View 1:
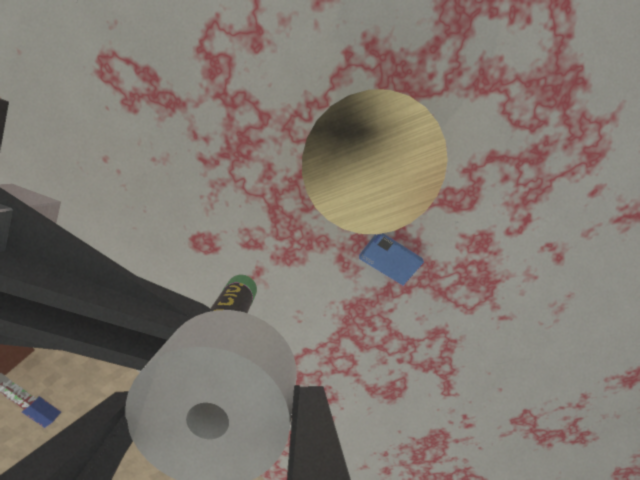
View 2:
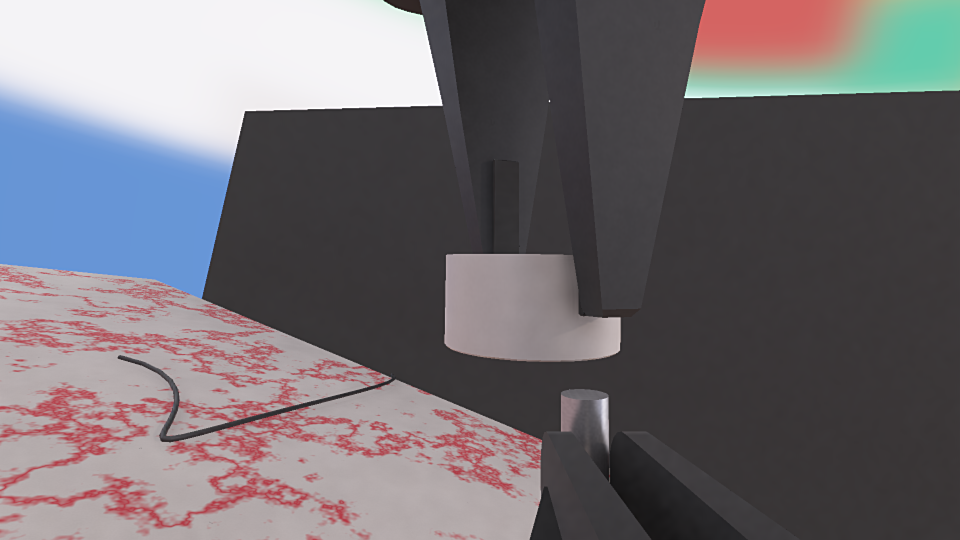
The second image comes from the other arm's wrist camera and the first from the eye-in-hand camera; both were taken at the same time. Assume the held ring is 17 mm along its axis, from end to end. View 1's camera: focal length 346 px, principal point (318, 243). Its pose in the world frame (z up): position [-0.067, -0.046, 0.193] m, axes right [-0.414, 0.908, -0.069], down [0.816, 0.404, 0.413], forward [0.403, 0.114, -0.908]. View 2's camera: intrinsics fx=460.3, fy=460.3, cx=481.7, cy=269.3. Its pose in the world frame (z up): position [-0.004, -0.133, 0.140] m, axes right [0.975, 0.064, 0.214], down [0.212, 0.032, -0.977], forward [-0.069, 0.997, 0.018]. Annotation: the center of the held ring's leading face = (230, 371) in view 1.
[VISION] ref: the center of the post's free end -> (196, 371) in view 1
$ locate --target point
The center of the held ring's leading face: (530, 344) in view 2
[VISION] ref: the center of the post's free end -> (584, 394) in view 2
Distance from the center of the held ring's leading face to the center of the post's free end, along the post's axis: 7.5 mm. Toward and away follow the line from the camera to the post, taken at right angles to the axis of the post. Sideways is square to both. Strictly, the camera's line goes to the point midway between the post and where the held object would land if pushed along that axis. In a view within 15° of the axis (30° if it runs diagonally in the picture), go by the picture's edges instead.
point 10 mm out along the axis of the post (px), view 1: (183, 395)
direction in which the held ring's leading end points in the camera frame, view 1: [0.02, -0.23, 0.97]
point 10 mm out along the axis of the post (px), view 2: (584, 336)
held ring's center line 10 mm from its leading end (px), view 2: (531, 292)
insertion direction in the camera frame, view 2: [0.00, 1.00, -0.03]
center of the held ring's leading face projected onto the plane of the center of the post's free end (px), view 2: (530, 383)
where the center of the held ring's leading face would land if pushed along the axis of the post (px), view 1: (236, 355)
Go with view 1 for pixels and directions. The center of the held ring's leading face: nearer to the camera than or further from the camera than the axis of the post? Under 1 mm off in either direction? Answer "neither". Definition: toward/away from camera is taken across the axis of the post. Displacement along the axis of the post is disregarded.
nearer
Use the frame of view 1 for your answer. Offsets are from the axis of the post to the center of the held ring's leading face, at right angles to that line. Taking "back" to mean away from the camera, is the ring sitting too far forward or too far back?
too far forward
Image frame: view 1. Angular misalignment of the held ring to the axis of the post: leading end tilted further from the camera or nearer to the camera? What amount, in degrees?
nearer, 1 degree
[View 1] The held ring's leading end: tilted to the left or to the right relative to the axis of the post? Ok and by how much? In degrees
right, 2 degrees
